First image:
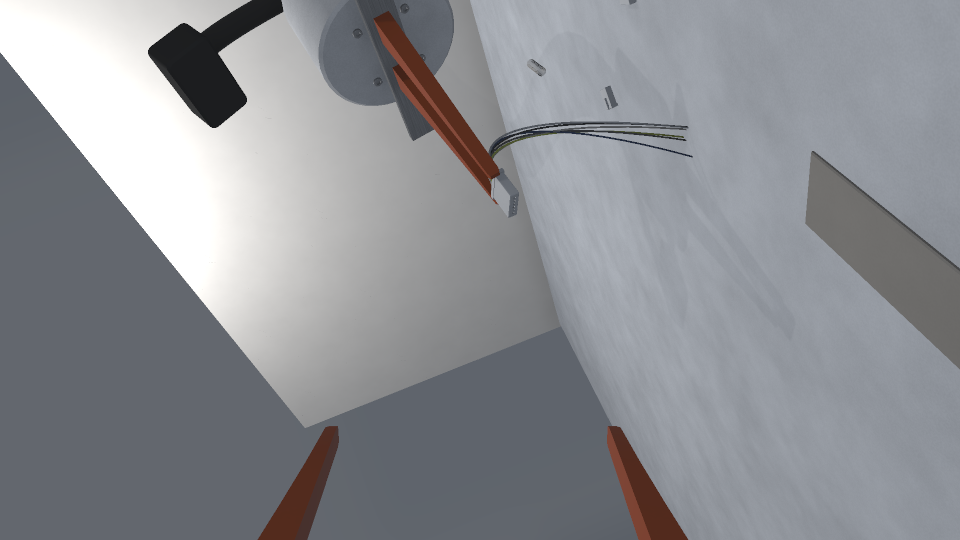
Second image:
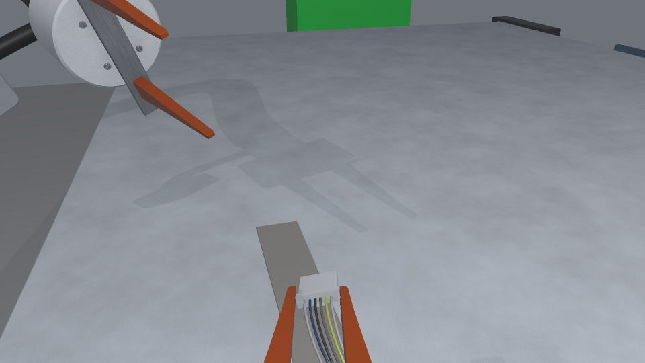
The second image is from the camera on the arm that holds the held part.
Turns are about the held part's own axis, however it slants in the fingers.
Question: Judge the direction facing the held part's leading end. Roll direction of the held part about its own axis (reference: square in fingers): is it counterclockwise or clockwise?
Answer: Clockwise
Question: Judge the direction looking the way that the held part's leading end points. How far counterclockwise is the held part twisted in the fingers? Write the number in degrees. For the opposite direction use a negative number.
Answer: 13
